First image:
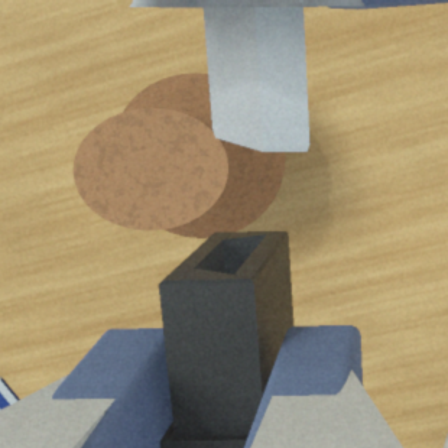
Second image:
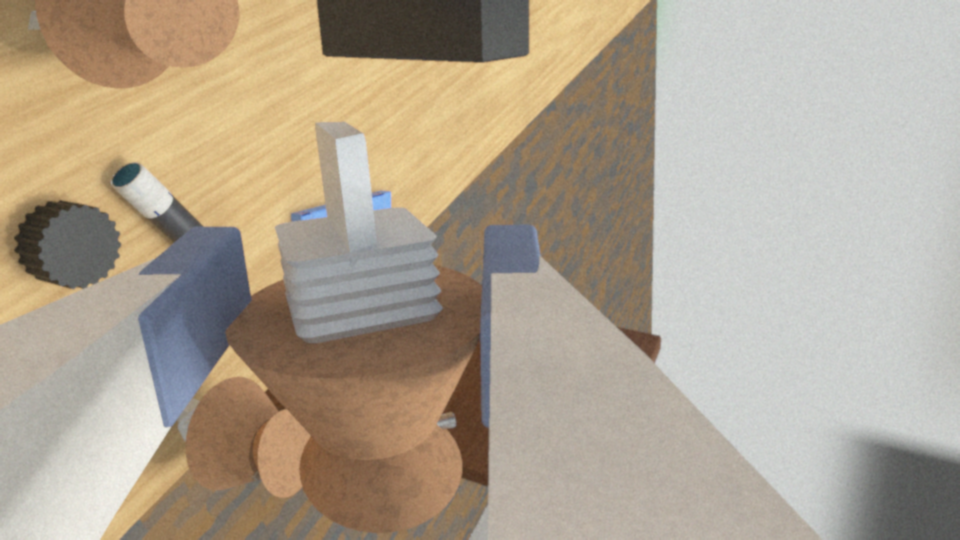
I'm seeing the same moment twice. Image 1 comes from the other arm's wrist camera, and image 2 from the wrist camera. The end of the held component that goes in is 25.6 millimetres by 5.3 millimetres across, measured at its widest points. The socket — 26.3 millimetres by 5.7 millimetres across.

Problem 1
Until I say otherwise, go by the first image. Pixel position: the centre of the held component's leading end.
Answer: [254, 142]
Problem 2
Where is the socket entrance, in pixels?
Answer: [230, 252]
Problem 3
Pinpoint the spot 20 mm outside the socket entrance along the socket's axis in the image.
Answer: [217, 93]
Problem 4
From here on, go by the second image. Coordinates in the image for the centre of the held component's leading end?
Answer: [339, 128]
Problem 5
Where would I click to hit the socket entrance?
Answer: [421, 56]
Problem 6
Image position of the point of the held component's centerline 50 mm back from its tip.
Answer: [370, 384]
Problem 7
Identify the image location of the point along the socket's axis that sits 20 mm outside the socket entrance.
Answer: [428, 185]
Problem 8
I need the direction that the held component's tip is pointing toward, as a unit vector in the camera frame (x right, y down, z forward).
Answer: [-0.05, -0.94, -0.34]
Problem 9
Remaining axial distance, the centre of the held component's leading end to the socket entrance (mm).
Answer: 12.3 mm
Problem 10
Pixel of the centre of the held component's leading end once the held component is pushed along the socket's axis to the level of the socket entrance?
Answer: [331, 54]
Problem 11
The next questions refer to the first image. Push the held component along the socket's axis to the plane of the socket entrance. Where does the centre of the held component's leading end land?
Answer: [260, 227]
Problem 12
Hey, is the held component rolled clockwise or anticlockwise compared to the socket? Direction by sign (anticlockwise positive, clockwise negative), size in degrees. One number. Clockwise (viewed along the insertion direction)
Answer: 32
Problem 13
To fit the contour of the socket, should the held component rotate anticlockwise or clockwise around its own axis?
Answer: clockwise
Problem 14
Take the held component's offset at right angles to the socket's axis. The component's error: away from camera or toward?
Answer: Away from the camera.
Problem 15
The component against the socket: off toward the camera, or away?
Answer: away
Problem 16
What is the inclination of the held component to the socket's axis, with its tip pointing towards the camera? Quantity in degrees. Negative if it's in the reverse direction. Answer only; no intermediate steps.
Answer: -2
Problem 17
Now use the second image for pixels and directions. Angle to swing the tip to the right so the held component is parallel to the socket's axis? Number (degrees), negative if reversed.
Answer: 1
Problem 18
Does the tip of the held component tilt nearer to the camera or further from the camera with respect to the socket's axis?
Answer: further
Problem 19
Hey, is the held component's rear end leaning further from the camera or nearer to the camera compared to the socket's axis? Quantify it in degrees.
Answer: nearer, 2 deg
